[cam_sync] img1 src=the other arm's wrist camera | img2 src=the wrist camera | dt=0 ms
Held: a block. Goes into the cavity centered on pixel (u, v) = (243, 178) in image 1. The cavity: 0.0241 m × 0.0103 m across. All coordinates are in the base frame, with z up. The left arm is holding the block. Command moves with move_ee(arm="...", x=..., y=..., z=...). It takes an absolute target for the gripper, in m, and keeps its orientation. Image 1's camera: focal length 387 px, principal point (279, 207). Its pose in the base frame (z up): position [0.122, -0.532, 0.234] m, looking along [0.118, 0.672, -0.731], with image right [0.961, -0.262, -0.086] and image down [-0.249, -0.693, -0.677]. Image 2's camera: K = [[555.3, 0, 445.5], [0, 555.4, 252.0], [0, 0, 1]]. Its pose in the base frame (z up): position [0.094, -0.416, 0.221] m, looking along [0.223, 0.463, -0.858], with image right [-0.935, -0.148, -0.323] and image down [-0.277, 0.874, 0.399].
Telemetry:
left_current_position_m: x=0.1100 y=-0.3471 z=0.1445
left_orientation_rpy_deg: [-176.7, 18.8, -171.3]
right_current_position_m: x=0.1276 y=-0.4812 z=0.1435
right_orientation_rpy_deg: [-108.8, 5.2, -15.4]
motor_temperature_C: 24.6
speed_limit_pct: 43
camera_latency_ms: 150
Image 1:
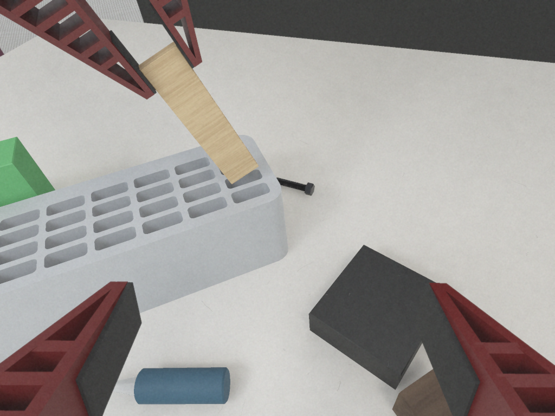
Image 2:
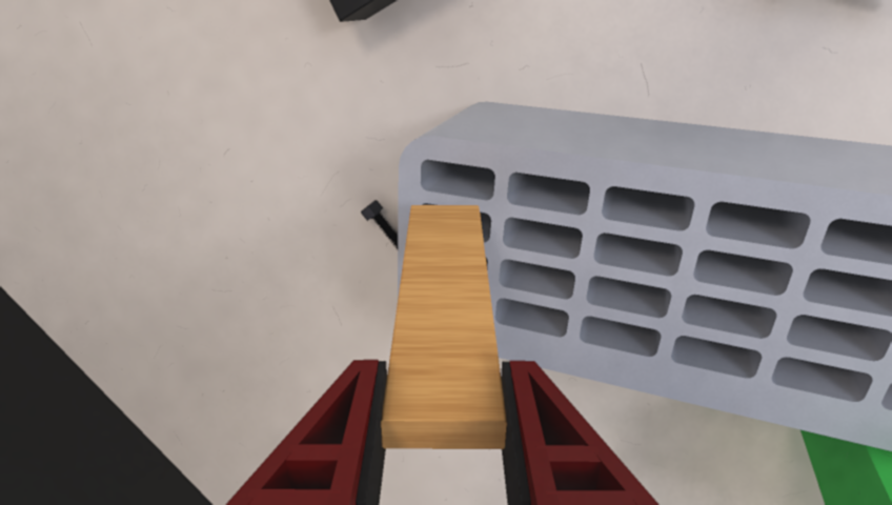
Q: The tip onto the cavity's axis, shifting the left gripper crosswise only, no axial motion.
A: move_ee(arm="left", x=0.1095, y=-0.3401, z=0.1445)
